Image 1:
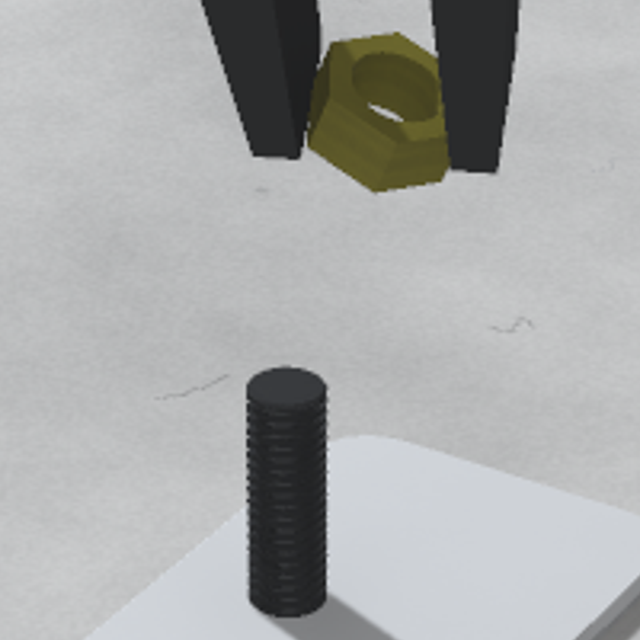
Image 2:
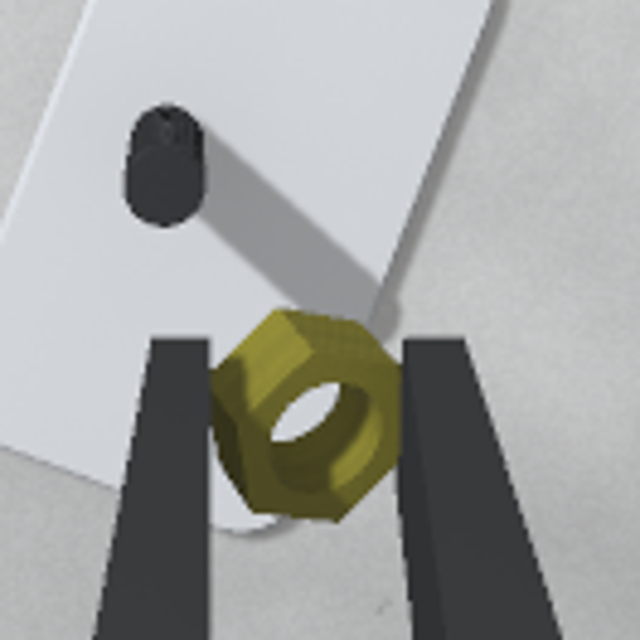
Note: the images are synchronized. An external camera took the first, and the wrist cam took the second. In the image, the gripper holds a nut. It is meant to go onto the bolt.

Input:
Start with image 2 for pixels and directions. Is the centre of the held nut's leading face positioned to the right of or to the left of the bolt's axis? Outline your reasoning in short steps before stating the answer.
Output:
Leading end at (287, 389), bolt at (164, 186)
Gap along the axis ≈ 31.3 mm
Pushed straight on, it lands at (268, 279)
Its miss has a component of 104.8 px right
Scale that way ≈ 10.73 px/mm
Offset = 104.8 / 10.73 = 9.8 mm
So: Right
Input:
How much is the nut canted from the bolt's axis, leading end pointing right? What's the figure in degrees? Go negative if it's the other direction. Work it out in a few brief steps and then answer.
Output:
Leading end at (287, 389)
10 mm back along its center line: (345, 463)
If it were straight, that would be at (296, 436)
The difference has a component of 49.9 px right
At about 14.32 px/mm, that's 49.9 / 14.32 = 3.5 mm
Its rear end leans asin(3.5 / 10) = 20° that way, so its leading end points left
So: -20
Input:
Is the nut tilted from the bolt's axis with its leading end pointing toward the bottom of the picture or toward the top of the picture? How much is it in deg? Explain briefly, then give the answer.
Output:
Leading end at (287, 389)
10 mm back along its center line: (345, 463)
If it were straight, that would be at (296, 436)
The difference has a component of 32.6 px toward the bottom of the picture
At about 14.23 px/mm, that's 32.6 / 14.23 = 2.3 mm
Its rear end leans asin(2.3 / 10) = 13° that way, so its leading end points toward the top of the picture
So: 13 degrees up
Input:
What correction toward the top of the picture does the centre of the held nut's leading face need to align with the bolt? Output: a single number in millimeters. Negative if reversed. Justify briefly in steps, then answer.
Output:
Leading end at (287, 389), bolt at (164, 186)
Gap along the axis ≈ 31.3 mm
Pushed straight on, it lands at (268, 279)
Its miss has a component of 92.7 px toward the bottom of the picture
Scale that way ≈ 10.68 px/mm
Offset = 92.7 / 10.68 = 8.7 mm
So: +8.7
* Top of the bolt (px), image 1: (286, 385)
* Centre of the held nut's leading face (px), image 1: (374, 138)
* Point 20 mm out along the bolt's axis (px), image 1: (286, 198)
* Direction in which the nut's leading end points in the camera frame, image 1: [-0.26, 0.76, 0.60]
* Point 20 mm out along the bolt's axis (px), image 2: (160, 238)
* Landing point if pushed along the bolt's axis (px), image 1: (372, 440)
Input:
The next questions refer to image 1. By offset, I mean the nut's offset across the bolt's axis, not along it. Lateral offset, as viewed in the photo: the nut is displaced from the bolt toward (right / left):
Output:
Right
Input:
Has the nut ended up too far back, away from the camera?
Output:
No
